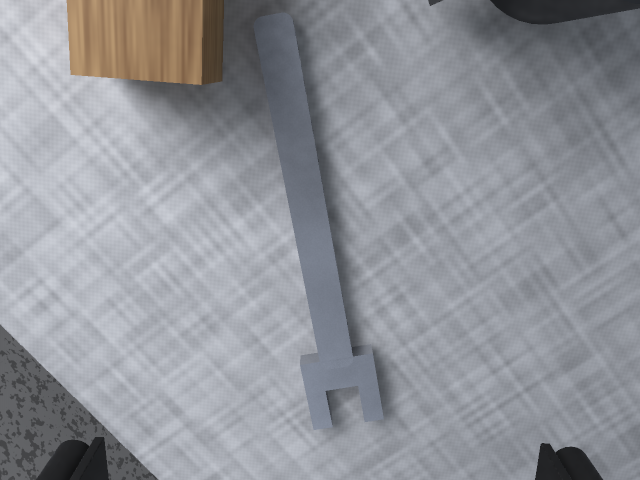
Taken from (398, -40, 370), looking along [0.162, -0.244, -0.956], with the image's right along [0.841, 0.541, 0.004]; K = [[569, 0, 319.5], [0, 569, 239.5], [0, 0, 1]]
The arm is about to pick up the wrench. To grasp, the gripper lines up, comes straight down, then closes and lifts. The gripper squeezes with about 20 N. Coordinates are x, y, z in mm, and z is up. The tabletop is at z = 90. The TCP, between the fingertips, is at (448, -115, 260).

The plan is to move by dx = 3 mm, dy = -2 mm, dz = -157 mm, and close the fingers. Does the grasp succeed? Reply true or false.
false
